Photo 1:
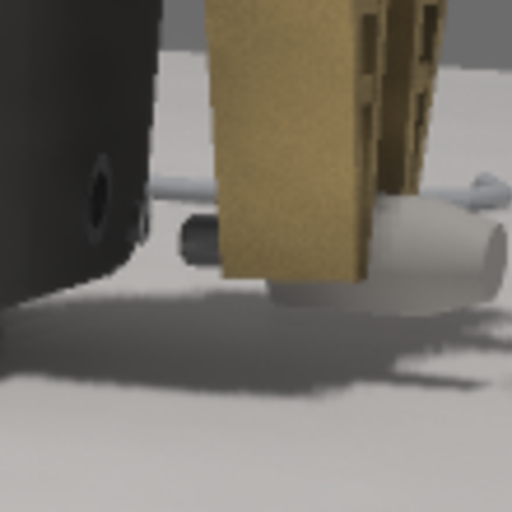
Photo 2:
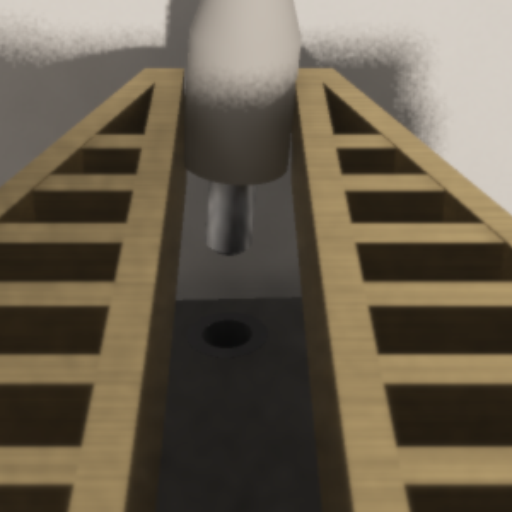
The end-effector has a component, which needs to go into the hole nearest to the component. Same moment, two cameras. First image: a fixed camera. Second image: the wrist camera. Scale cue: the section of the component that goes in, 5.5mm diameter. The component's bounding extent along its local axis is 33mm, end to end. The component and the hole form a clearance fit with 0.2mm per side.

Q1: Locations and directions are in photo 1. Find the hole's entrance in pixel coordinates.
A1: [98, 199]

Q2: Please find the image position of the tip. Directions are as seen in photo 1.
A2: [184, 238]

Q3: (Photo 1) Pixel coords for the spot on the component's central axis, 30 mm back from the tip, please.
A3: [464, 260]

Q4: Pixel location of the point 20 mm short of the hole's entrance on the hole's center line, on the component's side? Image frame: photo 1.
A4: [285, 212]

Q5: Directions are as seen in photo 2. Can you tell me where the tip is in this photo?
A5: [227, 247]

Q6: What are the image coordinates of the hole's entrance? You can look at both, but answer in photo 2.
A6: [227, 334]

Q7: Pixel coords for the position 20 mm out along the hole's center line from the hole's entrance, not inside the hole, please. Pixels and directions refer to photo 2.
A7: [221, 180]

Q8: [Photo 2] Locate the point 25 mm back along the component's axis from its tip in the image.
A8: [244, 44]

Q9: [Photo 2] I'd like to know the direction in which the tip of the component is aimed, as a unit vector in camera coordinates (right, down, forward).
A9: [-0.08, 0.92, 0.38]

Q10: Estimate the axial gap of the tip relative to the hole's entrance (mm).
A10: 10 mm

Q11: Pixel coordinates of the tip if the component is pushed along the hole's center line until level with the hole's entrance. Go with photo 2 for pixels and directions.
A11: [230, 318]

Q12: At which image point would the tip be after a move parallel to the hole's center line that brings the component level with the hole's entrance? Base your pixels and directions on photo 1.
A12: [94, 232]

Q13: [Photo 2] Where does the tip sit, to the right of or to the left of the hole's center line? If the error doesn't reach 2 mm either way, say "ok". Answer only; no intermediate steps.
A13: ok

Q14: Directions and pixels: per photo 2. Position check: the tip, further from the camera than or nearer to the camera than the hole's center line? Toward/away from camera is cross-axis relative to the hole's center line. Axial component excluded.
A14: further

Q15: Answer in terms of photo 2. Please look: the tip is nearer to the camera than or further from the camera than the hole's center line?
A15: further
